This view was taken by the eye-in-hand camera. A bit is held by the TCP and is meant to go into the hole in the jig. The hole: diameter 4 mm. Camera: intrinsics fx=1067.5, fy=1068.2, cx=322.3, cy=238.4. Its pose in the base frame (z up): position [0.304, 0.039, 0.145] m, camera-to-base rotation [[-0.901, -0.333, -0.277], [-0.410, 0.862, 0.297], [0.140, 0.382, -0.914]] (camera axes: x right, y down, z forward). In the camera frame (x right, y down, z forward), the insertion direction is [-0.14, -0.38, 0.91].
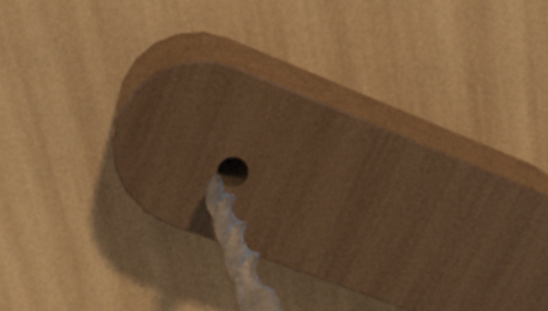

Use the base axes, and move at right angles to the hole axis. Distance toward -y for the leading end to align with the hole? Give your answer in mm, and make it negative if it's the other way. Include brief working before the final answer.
Move to the right ≈ 2.4 mm, along [-0.85, -0.52, 0.00]
Move away from the viewer ≈ 0.0 mm, along [-0.52, 0.85, 0.00]
y: 2.4 × -0.52 + 0.0 × 0.85 = -1.2 mm
Answer: 1.2

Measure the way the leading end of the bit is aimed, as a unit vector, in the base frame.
[0.05, 0.05, -1.00]

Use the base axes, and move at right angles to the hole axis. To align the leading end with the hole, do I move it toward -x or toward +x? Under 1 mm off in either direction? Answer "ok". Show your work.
Move to the right ≈ 2.4 mm, along [-0.85, -0.52, 0.00]
Move away from the viewer ≈ 0.0 mm, along [-0.52, 0.85, 0.00]
x: 2.4 × -0.85 + 0.0 × -0.52 = -2.0 mm
Answer: -x

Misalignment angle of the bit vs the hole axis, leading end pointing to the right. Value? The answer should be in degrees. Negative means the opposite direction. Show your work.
Leading end at [216, 187]
30 mm back along its center line: [252, 285]
If it were straight, that would be at [231, 292]
The difference has a component of 21.7 px to the right
At about 10.38 px/mm, that's 21.7 / 10.38 = 2.1 mm
Its back end leans asin(2.1 / 30) = 4° that way, so its leading end points to the left
Answer: -4

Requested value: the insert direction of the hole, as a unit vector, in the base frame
[0.00, 0.00, -1.00]

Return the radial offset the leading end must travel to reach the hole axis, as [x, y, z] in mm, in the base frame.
[-2.0, -1.2, 0.0]
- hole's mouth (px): [232, 171]
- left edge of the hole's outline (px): [217, 174]
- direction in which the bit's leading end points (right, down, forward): [-0.21, -0.36, 0.91]
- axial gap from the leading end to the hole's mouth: 4.7 mm
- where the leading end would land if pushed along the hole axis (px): [214, 174]
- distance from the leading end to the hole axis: 2.4 mm
